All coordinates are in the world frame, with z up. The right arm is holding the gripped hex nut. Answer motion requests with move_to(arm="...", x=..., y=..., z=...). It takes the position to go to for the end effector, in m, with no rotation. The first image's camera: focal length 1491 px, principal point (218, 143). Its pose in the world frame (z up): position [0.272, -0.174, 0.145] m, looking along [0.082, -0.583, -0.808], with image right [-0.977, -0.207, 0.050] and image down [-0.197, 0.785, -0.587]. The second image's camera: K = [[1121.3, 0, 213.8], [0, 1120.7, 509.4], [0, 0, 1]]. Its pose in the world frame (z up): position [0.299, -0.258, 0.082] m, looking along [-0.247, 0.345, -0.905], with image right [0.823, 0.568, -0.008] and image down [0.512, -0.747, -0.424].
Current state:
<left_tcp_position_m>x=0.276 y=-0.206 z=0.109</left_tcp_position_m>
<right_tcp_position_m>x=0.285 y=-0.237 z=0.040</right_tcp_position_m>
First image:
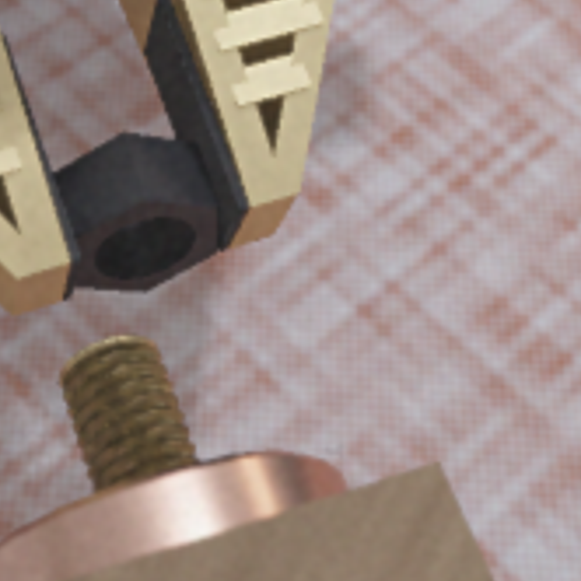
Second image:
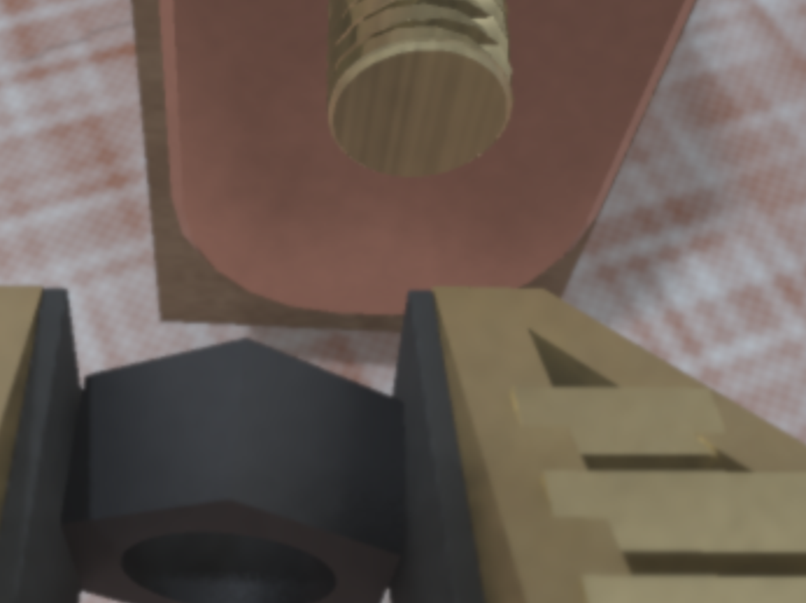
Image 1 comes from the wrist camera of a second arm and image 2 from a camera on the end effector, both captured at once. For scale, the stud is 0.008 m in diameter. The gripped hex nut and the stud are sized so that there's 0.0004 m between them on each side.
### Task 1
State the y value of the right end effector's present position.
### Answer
-0.237 m
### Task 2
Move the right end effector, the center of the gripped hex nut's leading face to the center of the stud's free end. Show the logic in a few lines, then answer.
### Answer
Now at x=0.285 y=-0.237 z=0.040
Move by x=0.000 y=0.014 z=0.006
x: 0.285 + 0.000 = 0.285
y: -0.237 + 0.014 = -0.223
z: 0.040 + 0.006 = 0.046
Answer: move_to(arm="right", x=0.285, y=-0.223, z=0.046)
